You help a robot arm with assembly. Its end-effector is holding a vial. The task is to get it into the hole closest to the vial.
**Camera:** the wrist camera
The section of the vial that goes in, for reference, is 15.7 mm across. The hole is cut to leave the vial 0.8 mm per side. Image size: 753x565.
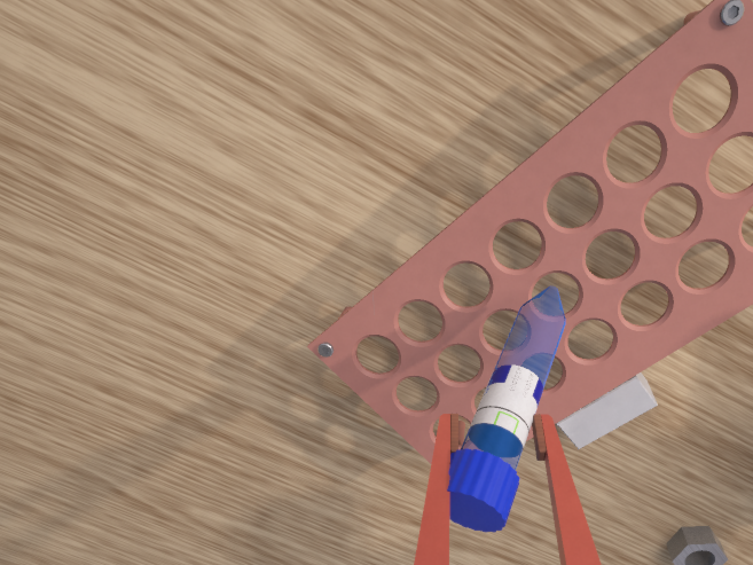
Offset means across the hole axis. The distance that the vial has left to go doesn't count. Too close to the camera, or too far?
Too close.

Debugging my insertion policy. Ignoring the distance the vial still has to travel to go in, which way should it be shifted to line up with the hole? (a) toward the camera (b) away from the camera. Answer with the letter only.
b

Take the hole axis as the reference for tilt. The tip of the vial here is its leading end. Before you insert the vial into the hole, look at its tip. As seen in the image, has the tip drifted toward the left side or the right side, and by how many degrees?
The right side, 21.5 degrees

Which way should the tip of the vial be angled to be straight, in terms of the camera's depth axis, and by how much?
Away from the camera, 15.8°
